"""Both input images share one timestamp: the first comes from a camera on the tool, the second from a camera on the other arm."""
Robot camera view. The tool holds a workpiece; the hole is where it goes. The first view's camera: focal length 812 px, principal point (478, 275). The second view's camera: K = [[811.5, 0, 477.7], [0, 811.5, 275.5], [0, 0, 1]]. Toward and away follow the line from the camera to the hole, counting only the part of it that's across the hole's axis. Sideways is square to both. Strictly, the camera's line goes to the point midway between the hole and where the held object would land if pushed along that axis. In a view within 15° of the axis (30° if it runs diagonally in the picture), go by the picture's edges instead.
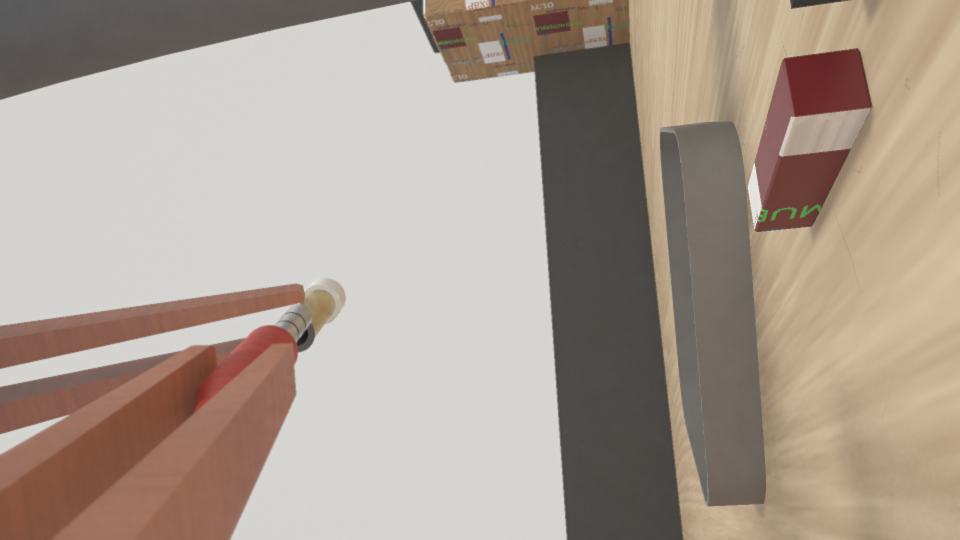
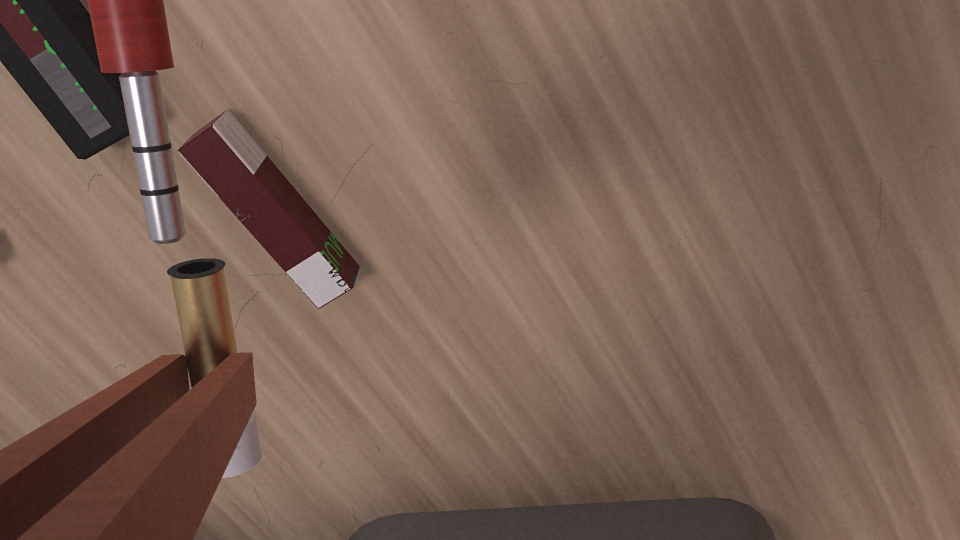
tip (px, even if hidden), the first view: (300, 315)
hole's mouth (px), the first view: (295, 333)
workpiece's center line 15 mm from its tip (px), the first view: (286, 332)
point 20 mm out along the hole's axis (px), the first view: (275, 357)
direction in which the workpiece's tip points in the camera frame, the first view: [-0.01, -0.20, 0.98]
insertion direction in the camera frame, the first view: [0.01, -0.20, 0.98]
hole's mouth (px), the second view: (196, 267)
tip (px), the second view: (168, 240)
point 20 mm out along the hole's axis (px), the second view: (176, 157)
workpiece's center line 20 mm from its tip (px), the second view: (148, 129)
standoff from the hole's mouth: 4.3 mm
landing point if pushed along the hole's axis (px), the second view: (172, 262)
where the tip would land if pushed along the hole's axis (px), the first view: (304, 311)
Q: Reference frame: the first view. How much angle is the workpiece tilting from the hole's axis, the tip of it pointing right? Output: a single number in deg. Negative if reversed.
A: -1
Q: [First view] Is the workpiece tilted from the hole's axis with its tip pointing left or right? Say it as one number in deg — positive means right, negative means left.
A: -1
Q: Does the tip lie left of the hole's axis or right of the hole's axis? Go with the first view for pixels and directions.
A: right
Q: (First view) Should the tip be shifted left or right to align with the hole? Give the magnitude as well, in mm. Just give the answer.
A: 2.4 mm left
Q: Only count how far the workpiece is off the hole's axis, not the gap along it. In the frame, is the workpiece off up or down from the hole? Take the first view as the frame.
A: up
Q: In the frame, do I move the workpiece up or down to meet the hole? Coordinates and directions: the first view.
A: down
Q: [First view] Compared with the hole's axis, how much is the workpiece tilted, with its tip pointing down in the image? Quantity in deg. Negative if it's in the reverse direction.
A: 0
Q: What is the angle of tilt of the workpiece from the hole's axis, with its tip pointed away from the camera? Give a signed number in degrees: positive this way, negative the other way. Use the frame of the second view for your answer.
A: -1
